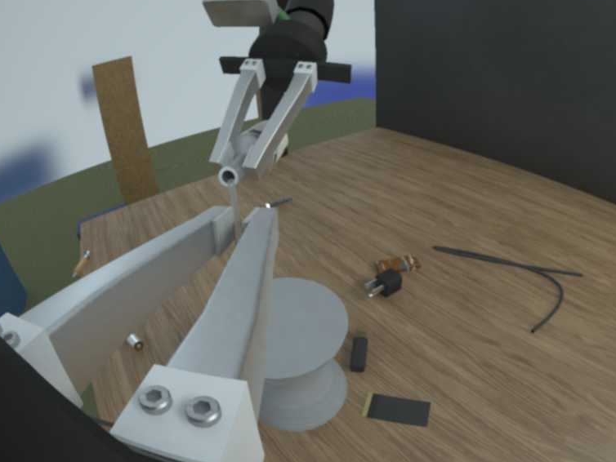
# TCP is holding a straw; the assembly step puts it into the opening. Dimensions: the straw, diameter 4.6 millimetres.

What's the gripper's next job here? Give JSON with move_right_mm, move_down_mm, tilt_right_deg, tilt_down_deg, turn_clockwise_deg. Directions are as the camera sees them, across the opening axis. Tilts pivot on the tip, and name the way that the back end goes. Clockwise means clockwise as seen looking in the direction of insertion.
{"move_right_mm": -5.9, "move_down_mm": 0.1, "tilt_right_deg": -21, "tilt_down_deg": -1, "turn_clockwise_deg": 0}

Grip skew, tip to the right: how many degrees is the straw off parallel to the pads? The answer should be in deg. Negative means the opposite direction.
-21
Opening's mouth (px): (228, 177)
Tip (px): (231, 182)
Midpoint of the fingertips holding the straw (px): (245, 223)
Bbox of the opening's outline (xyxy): [221, 170, 234, 183]
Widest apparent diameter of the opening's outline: 14 px
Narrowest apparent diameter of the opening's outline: 12 px
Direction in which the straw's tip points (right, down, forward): [-0.34, -0.37, 0.87]
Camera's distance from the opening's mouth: 23.1 cm
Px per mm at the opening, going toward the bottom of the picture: 1.4
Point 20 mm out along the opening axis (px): (218, 186)
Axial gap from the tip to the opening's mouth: 11.0 mm
